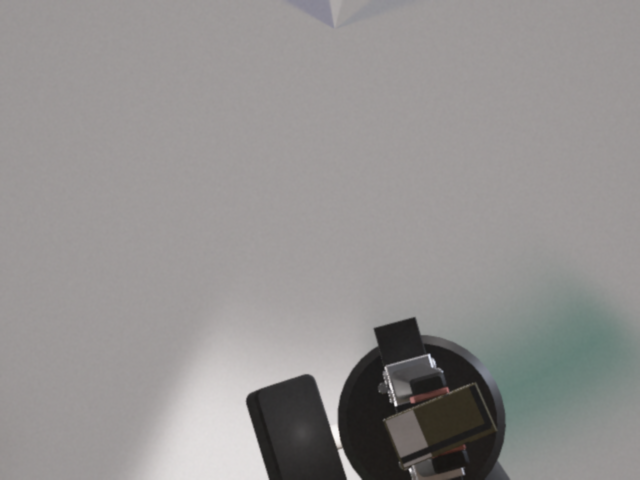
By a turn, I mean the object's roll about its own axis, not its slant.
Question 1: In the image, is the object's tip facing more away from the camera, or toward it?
Toward
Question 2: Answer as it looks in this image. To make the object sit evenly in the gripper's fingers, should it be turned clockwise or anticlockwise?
Clockwise
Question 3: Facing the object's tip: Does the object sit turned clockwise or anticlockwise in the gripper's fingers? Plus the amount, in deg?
Anticlockwise, 7 deg
